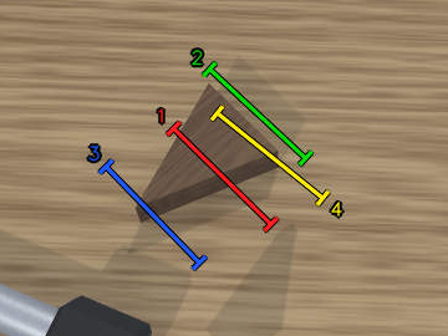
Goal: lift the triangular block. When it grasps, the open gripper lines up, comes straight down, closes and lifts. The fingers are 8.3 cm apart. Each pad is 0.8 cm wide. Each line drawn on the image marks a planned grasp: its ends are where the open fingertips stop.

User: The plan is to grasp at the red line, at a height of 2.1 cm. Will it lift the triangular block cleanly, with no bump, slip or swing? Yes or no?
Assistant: Yes
